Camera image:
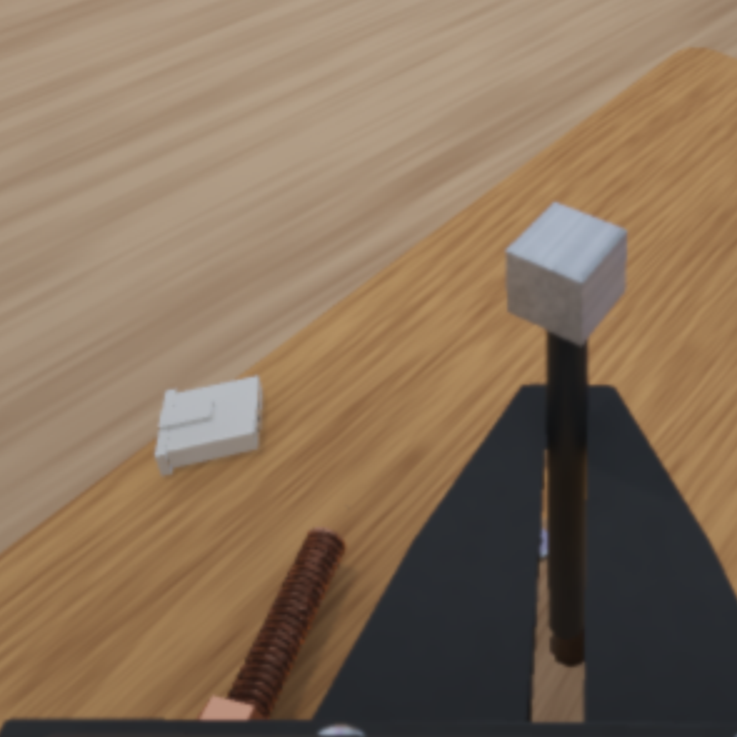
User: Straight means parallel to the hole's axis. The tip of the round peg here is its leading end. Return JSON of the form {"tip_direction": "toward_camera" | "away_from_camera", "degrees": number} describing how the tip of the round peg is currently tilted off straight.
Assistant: {"tip_direction": "toward_camera", "degrees": 3}
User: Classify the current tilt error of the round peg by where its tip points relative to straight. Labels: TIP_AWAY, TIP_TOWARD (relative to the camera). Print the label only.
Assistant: TIP_TOWARD
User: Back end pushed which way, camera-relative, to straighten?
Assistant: Toward the camera.
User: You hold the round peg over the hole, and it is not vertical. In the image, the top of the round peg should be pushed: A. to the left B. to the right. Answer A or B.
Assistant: A
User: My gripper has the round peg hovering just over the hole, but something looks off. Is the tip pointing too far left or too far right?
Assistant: Too far left.
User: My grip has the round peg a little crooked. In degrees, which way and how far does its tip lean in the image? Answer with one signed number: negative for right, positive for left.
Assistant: 3°
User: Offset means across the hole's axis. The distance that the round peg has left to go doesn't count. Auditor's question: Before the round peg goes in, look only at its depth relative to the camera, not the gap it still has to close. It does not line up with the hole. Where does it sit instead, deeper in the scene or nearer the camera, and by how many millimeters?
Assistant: Deeper in the scene, 1 mm
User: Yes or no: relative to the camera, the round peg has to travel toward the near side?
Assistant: Yes
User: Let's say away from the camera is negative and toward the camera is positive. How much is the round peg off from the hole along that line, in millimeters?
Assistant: -1 mm
